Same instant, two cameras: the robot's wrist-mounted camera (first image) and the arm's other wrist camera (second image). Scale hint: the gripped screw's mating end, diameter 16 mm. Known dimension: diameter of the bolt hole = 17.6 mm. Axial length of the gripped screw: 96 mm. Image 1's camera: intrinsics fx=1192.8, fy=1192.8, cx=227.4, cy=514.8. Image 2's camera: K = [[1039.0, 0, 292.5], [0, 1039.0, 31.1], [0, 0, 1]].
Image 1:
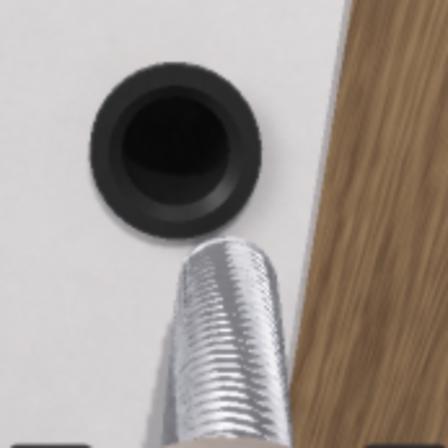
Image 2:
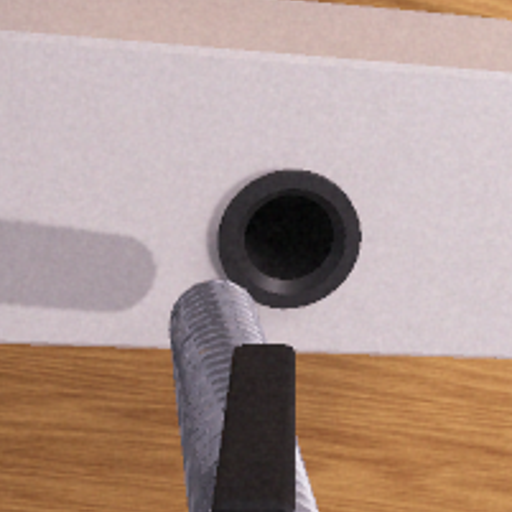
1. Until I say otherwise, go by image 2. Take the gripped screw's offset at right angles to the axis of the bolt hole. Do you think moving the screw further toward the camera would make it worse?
No

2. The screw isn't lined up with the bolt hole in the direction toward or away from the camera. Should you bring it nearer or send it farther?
Nearer

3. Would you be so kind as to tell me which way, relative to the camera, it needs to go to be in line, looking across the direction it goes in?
Toward the camera

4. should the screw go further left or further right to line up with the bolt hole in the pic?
further right

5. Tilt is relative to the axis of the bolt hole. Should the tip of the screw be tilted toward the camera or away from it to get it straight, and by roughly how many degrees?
Toward the camera, 3°

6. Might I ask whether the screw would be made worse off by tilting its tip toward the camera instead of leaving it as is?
No

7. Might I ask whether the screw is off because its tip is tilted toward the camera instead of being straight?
No
